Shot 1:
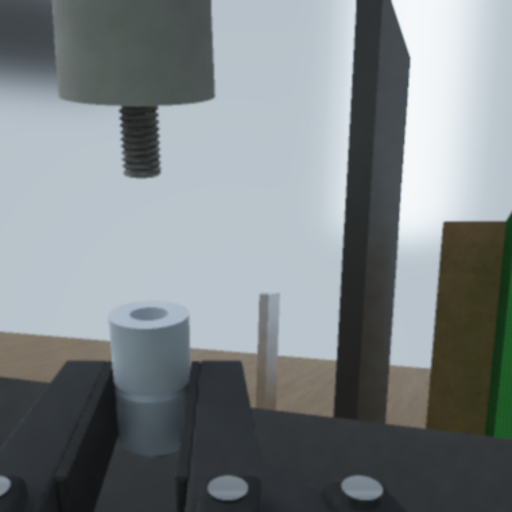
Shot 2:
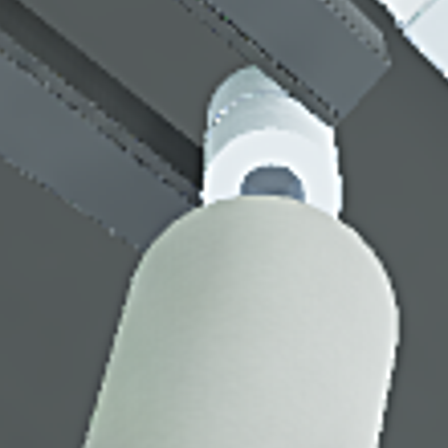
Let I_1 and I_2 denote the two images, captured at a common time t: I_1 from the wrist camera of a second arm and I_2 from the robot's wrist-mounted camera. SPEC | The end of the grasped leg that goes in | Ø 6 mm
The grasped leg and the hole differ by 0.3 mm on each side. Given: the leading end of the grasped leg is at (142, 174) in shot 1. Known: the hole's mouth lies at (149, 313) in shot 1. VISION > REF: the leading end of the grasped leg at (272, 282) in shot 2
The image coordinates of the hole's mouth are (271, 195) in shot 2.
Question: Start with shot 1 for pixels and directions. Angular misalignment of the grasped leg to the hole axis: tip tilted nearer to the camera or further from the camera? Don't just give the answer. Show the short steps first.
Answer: If it were straight, the grasped leg would be seen about 83° from end-on
It's seen about 77° from end-on
Its tail end leans 83 - 77 = 6° nearer to the camera, so its tip points further from the camera
Answer: Further
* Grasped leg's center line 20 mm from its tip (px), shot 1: (134, 22)
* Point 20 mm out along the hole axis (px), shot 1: (141, 191)
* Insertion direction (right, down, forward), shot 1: [0.00, 0.91, 0.42]
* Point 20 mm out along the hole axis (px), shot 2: (274, 270)
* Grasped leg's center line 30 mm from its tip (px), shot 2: (240, 416)
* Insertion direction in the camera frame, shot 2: [-0.08, -0.45, 0.89]
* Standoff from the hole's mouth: 22.6 mm
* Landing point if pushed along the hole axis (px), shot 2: (269, 197)
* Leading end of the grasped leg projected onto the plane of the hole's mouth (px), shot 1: (150, 313)
